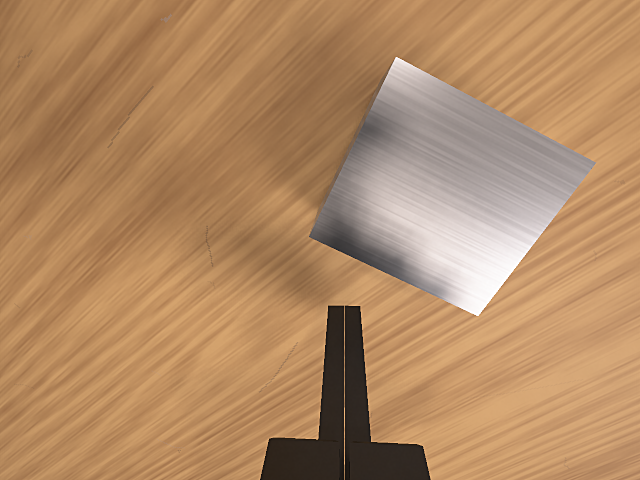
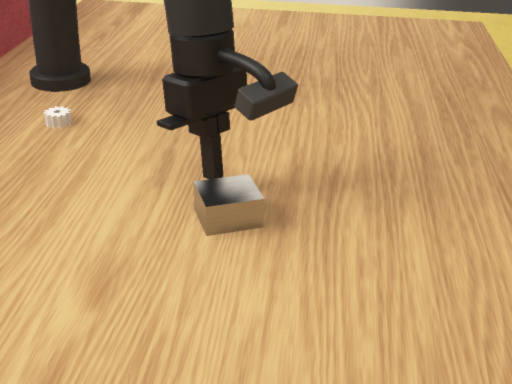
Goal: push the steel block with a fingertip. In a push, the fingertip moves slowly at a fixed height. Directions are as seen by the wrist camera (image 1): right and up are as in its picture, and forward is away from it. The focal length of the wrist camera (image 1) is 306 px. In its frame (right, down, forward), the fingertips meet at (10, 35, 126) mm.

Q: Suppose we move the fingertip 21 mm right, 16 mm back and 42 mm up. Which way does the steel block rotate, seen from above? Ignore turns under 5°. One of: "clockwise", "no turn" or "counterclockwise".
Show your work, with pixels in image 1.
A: The push goes from (344, 325) to (405, 221).
In image 1, it goes mostly up.
The center of mass is at (426, 192).
The push's line passes through the center of mass.
Pushing up, through the center of mass, slides it with almost no turn.
Answer: no turn
